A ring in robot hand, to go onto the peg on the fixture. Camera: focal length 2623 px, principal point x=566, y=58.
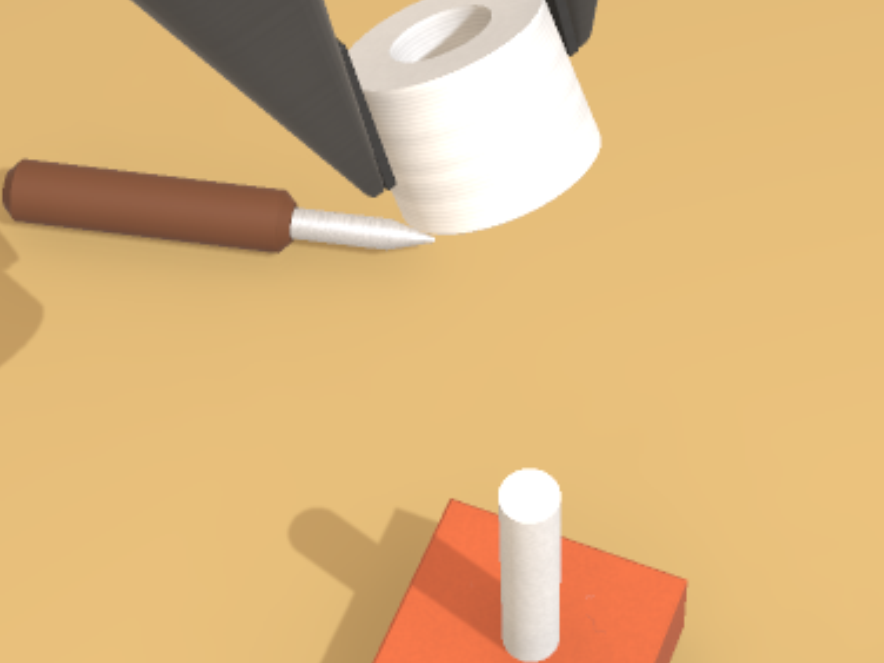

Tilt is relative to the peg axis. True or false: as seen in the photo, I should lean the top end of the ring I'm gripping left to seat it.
False
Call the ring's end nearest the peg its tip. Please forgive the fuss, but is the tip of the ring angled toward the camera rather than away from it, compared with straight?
Yes
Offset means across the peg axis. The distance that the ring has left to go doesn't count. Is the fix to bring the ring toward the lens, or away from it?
Away from the lens, 7 mm.
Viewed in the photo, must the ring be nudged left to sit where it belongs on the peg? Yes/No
No
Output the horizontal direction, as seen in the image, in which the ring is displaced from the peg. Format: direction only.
left
